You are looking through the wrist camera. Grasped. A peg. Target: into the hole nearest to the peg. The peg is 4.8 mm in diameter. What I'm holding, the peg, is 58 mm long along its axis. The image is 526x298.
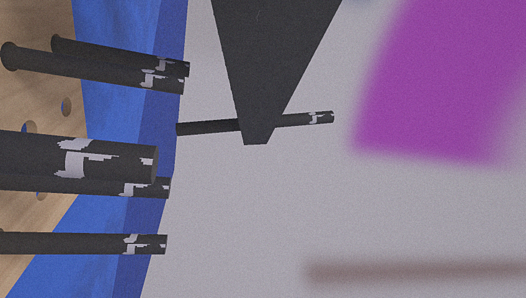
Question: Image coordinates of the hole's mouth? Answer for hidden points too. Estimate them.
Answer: (66, 107)
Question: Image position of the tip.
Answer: (177, 129)
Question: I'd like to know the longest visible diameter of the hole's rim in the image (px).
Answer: 20
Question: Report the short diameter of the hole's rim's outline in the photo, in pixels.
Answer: 10
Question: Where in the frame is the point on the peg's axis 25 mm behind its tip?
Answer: (246, 123)
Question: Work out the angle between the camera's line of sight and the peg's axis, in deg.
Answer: 78.6
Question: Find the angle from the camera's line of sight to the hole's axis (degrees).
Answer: 65.7
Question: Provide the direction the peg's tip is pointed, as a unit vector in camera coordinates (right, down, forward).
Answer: [-0.99, 0.09, -0.12]
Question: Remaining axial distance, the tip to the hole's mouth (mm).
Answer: 33.5 mm
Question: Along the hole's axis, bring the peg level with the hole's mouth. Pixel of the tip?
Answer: (68, 116)
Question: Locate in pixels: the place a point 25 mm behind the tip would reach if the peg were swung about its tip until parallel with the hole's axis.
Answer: (245, 137)
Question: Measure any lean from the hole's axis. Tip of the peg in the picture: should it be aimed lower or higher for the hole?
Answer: higher
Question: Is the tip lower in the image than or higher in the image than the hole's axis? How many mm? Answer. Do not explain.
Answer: 2.9 mm lower
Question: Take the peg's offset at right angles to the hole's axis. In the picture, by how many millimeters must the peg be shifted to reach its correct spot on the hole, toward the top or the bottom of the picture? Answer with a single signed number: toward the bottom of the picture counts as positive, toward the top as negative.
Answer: -2.9 mm
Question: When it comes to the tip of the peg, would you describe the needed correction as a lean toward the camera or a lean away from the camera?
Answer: Toward
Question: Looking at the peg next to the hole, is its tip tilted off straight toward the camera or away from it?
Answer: Its tip is tilted off away from the camera.
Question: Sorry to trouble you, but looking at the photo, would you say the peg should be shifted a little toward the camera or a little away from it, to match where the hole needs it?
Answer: toward
